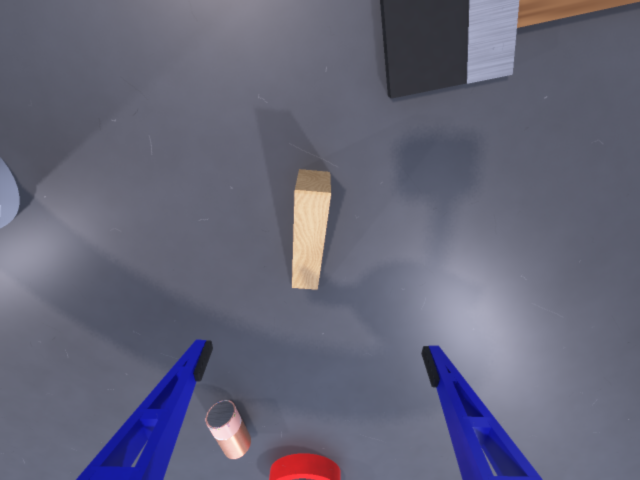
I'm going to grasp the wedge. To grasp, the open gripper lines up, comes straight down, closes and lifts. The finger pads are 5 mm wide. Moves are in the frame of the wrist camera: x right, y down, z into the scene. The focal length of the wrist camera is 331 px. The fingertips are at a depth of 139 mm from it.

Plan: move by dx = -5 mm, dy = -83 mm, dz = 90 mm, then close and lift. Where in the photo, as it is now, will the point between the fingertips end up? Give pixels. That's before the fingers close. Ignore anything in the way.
[310, 184]

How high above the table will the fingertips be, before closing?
14 mm

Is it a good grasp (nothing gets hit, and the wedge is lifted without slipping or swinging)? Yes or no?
Yes
